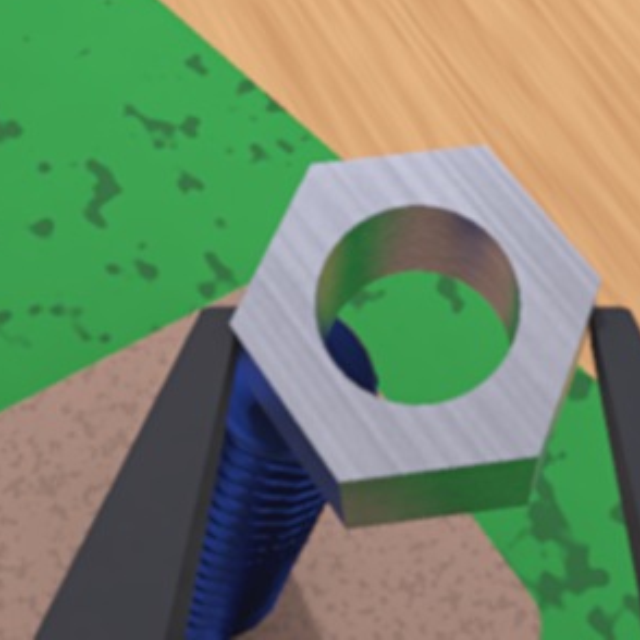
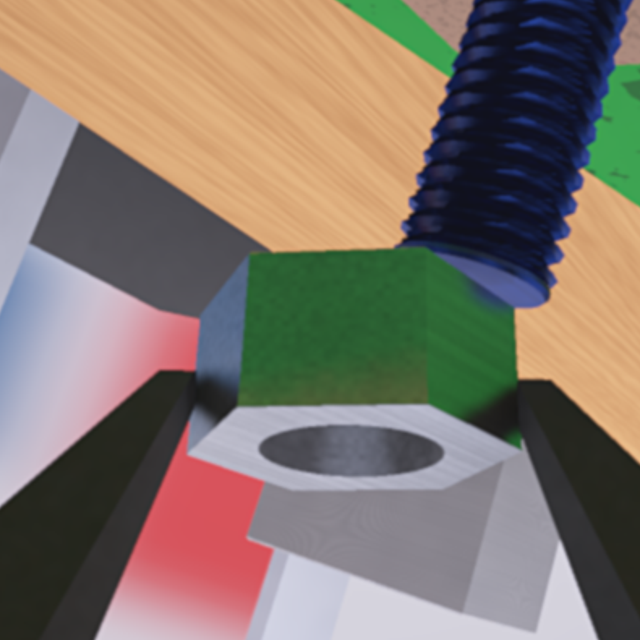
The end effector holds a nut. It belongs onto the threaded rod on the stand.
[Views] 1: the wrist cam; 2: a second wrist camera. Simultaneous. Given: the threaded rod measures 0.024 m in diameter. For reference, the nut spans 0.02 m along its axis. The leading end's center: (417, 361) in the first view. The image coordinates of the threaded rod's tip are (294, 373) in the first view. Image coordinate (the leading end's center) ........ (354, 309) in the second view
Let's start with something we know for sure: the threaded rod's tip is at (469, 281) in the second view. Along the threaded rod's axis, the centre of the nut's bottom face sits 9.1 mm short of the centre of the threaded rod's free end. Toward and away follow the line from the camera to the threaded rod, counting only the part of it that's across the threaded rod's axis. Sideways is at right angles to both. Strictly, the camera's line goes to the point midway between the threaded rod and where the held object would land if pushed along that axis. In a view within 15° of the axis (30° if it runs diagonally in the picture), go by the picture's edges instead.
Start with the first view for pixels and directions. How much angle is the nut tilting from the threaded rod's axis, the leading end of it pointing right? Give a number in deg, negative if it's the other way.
10

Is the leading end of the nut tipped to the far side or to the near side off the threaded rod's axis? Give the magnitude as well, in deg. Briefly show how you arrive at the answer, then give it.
Leading end at (417, 361)
20 mm back along its center line: (417, 302)
If it were straight, that would be at (463, 274)
The difference has a component of 39.5 px to the near side
At about 6.83 px/mm, that's 39.5 / 6.83 = 5.8 mm
Its back end leans asin(5.8 / 20) = 17° that way, so its leading end points to the far side
Answer: Far side, 17°
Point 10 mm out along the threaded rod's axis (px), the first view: (312, 333)
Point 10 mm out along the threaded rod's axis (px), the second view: (450, 347)
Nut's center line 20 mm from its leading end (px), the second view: (351, 449)
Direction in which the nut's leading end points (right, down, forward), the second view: [0.03, -0.88, 0.47]
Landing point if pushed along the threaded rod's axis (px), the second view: (374, 249)
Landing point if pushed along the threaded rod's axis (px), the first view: (398, 397)

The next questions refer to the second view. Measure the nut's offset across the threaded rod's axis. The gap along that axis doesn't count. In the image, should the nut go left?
No

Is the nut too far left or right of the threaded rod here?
left
